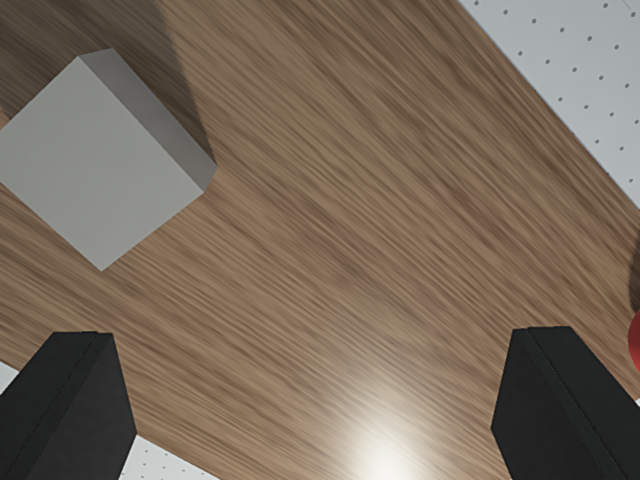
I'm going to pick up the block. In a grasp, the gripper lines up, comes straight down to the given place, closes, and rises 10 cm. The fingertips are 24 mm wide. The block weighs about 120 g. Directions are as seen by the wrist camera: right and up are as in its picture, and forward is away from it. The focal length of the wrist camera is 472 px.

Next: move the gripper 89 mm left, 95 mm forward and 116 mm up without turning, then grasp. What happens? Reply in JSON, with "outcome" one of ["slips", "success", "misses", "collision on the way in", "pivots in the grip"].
{"outcome": "misses"}
